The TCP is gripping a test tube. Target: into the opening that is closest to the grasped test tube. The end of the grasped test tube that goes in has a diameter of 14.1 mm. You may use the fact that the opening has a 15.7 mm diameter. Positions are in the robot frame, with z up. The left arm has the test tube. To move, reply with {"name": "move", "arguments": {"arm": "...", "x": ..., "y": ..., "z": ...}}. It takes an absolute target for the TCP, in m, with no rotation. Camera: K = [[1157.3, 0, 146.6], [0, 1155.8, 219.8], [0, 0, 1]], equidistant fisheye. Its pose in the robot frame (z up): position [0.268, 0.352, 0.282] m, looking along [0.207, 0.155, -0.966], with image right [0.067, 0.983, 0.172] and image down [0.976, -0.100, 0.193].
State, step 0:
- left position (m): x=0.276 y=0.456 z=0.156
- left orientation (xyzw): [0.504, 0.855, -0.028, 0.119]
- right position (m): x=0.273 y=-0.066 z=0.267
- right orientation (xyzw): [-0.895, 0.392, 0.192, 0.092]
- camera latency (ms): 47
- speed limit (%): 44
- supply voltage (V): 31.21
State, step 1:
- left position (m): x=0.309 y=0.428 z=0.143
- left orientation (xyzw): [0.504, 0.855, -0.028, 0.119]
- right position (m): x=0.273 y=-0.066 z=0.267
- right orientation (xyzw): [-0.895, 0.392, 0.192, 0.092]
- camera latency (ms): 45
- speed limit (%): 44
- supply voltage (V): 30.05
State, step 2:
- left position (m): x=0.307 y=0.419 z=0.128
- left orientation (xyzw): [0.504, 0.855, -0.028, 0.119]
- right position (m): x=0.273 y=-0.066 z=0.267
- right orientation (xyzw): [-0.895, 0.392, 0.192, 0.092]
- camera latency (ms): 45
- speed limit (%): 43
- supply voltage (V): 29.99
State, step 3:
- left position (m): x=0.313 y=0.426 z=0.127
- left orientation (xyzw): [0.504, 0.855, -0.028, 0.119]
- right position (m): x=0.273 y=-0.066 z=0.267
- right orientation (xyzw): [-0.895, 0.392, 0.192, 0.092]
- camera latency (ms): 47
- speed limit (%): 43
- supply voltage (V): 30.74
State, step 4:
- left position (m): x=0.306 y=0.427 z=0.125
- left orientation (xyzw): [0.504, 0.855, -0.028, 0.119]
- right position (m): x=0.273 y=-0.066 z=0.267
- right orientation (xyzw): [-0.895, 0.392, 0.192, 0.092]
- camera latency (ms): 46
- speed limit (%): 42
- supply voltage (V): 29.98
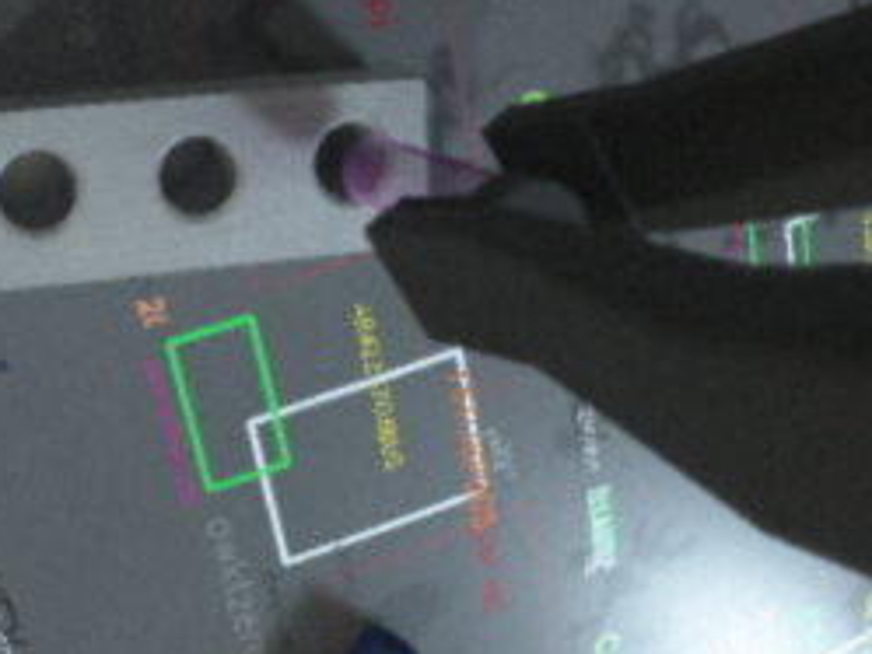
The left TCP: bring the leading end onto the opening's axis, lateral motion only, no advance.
{"name": "move", "arguments": {"arm": "left", "x": 0.306, "y": 0.426, "z": 0.125}}

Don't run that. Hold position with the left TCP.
{"name": "move", "arguments": {"arm": "left", "x": 0.306, "y": 0.427, "z": 0.125}}
